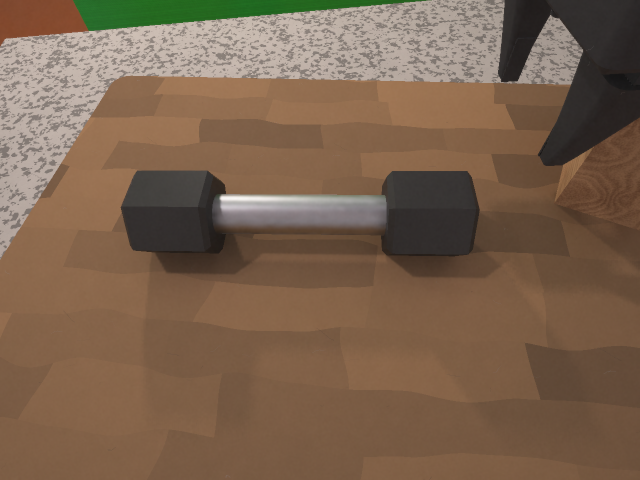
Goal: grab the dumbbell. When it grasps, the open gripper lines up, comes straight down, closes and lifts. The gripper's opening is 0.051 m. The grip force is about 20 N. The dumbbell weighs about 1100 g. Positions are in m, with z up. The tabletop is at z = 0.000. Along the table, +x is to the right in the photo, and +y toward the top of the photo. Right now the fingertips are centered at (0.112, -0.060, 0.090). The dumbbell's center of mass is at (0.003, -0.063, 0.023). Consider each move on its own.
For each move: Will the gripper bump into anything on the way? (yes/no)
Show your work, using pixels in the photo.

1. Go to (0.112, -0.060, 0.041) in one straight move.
Path of the gripper's tip: (526, 115) to (492, 187)
Height above the table: 0.090 m to 0.041 m
Nothing is in the way.
Answer: no

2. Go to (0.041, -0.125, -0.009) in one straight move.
Path of the gripper's tip: (526, 115) to (366, 333)
Height above the table: 0.090 m to -0.009 m
After 0.061 m, a finger hits the dumbbell at (429, 186).
Answer: yes

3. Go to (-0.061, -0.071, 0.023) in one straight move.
Path of the gripper's tip: (526, 115) to (193, 228)
Height above the table: 0.090 m to 0.023 m
After 0.164 m, a finger hits the dumbbell at (218, 180).
Answer: yes
